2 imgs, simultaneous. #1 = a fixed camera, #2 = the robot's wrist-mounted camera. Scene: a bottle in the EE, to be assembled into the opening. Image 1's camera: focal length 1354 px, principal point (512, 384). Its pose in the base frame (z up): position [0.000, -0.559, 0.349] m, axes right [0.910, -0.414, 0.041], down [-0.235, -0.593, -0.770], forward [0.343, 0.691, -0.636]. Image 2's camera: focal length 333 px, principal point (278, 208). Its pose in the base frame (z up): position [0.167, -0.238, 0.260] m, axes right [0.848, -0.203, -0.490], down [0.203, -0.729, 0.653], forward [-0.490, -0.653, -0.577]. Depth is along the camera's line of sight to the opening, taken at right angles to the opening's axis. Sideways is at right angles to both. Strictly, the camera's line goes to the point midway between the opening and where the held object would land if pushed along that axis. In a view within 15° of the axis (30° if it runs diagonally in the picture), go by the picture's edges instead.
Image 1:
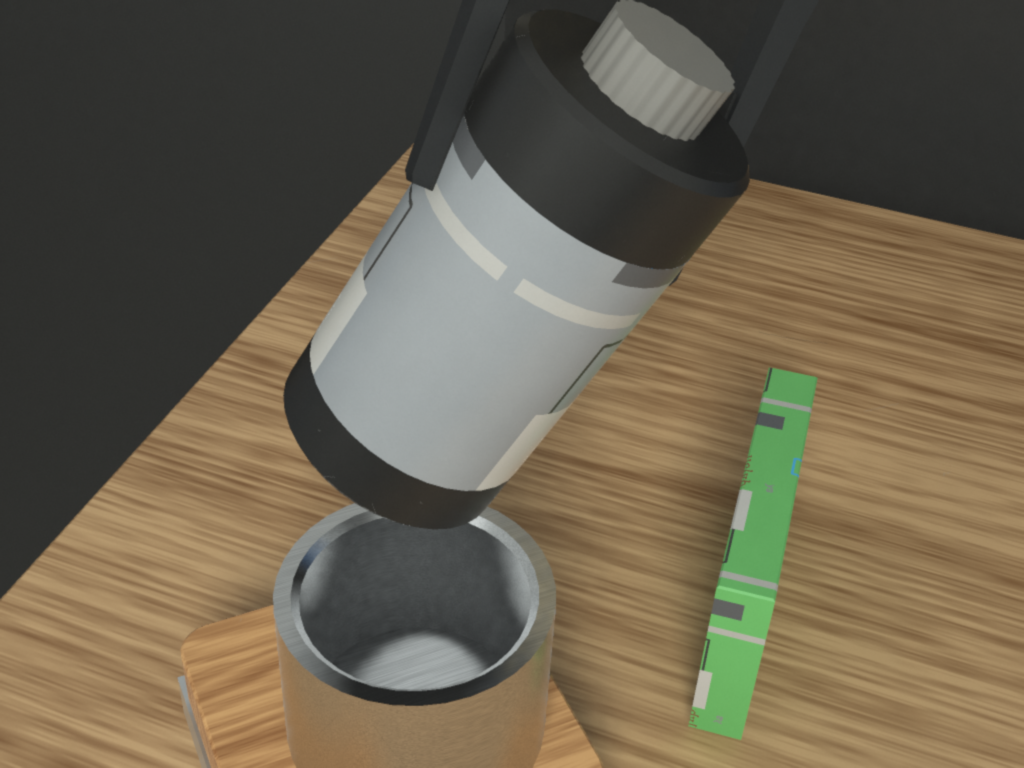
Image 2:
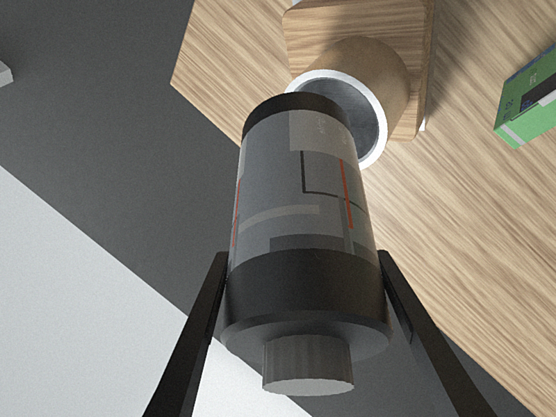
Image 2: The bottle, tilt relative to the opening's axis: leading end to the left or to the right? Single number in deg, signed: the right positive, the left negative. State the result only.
-27

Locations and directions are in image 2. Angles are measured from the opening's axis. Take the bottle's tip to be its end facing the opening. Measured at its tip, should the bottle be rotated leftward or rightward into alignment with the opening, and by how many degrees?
Rightward, 27°

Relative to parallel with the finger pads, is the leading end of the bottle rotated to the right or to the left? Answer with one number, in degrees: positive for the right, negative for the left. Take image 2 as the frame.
0

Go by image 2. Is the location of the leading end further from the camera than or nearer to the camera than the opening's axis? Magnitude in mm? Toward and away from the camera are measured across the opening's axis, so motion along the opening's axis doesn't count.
10.9 mm nearer

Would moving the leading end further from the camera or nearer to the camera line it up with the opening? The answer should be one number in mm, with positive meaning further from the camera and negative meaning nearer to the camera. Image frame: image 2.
10.9
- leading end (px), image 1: (388, 440)
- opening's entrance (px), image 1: (415, 590)
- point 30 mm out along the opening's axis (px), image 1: (415, 505)
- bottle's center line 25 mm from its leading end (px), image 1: (439, 370)
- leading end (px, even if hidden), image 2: (296, 137)
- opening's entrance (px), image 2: (329, 126)
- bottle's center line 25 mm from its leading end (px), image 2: (297, 171)
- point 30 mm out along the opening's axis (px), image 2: (308, 153)
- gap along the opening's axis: 38.3 mm
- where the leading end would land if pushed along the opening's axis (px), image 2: (325, 103)
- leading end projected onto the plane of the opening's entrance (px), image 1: (390, 550)
